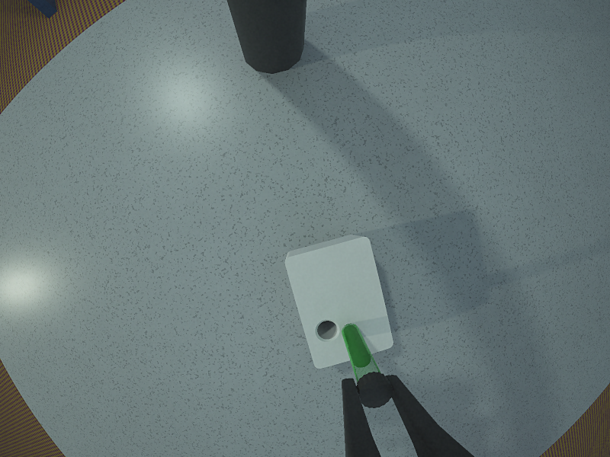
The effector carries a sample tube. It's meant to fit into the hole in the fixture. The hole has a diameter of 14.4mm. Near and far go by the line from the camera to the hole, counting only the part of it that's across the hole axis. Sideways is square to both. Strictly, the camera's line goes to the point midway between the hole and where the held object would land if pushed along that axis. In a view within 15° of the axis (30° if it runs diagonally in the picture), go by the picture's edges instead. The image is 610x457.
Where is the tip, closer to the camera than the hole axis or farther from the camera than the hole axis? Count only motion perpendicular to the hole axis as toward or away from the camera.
farther
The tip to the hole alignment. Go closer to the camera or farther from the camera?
closer
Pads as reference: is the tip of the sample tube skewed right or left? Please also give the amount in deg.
0.0°
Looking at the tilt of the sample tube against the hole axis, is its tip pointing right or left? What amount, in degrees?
right, 1.9°
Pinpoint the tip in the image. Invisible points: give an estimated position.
[350, 331]
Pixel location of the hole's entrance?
[327, 330]
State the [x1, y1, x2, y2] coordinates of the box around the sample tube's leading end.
[342, 323, 358, 338]
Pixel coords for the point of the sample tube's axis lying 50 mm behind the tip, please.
[361, 359]
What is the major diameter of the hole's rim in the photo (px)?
20 px
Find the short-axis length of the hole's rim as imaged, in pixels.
19 px
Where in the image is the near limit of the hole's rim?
[323, 322]
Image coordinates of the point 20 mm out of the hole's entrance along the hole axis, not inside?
[330, 340]
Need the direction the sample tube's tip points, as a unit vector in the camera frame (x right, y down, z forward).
[-0.01, 0.00, 1.00]
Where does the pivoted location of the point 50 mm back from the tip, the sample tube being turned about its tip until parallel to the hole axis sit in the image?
[365, 359]
